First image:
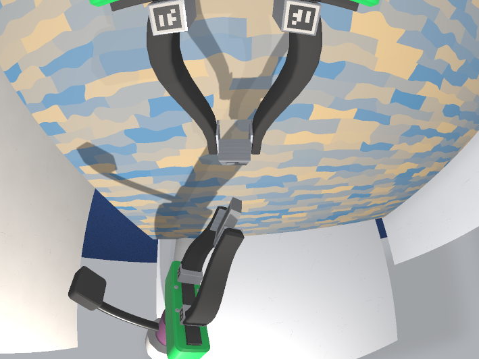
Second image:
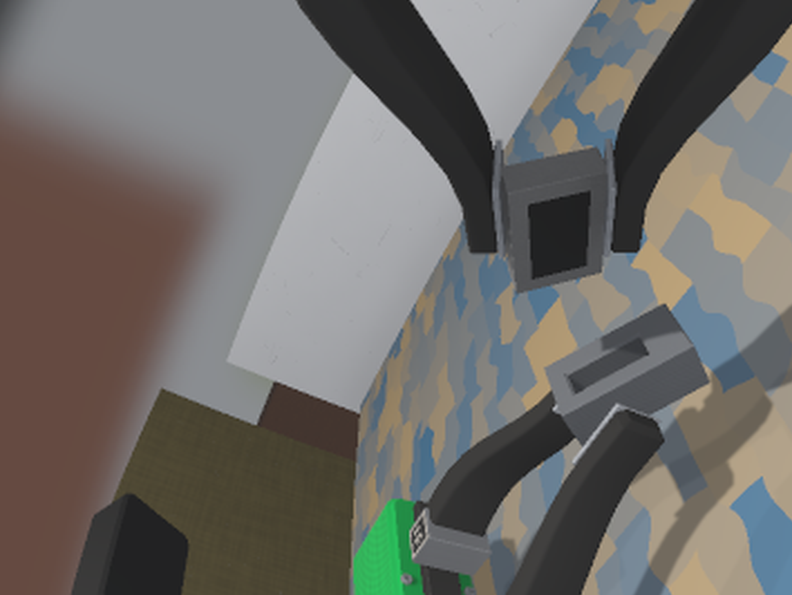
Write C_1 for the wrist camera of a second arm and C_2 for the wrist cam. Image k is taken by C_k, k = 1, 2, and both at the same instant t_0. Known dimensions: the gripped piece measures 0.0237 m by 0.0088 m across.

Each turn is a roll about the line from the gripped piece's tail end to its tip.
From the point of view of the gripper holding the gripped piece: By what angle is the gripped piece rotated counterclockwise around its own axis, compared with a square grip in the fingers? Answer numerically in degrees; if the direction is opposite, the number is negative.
17

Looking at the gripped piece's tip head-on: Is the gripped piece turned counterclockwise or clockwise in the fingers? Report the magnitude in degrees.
17° clockwise

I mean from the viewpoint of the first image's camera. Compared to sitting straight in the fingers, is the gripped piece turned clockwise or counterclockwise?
clockwise
